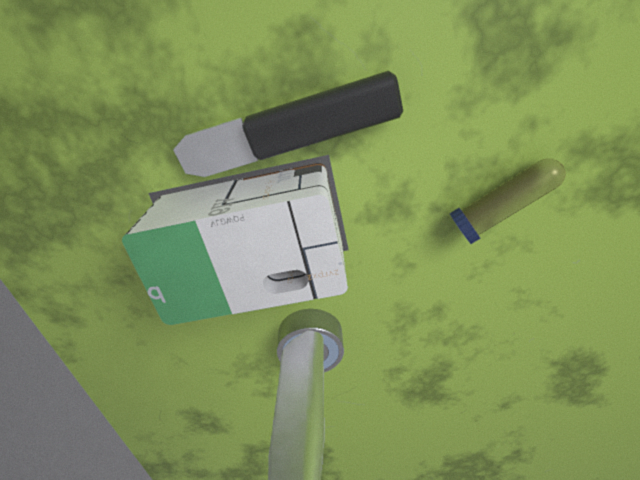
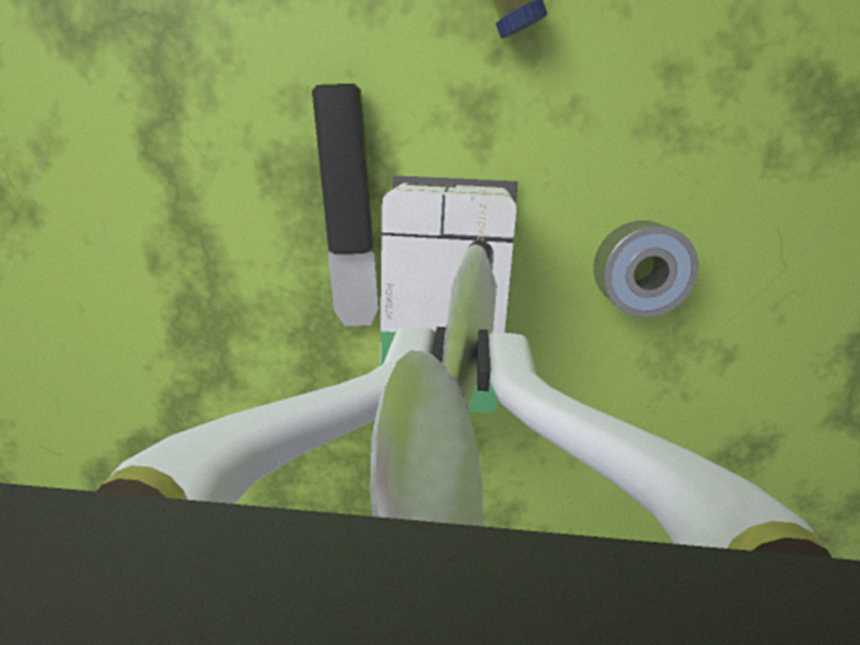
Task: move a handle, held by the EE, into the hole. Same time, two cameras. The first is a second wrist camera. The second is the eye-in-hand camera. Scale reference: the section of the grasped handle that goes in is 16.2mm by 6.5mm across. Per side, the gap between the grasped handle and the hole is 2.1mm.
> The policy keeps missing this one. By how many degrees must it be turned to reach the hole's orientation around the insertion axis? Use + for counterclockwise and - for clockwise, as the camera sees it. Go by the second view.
-24°
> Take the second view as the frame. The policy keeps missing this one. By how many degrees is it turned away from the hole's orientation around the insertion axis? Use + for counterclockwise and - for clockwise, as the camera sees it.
24°
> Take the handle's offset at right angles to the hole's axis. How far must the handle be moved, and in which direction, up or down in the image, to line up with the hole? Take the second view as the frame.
9.0 mm down
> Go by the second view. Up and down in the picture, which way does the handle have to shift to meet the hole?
Down
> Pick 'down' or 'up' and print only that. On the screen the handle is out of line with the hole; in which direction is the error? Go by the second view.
up
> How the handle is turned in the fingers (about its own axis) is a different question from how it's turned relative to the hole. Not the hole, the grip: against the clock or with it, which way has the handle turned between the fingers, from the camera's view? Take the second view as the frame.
against
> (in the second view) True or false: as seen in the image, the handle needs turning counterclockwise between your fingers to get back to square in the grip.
False
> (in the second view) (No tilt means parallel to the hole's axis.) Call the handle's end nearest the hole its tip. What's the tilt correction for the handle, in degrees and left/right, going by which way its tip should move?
3° left
